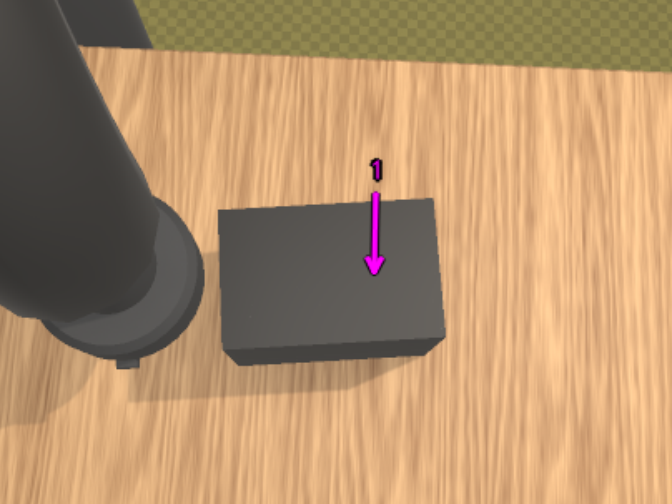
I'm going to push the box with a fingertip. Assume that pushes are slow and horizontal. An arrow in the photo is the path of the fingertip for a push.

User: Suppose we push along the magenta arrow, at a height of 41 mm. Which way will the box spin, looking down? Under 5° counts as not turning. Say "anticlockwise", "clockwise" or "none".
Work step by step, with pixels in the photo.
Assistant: The push goes from (375, 194) to (374, 271).
In the photo, it goes mostly down.
The center of mass is at (328, 288).
The push's line passes right of the center of mass.
Pushing down, right of the center of mass, turns it clockwise.
Answer: clockwise
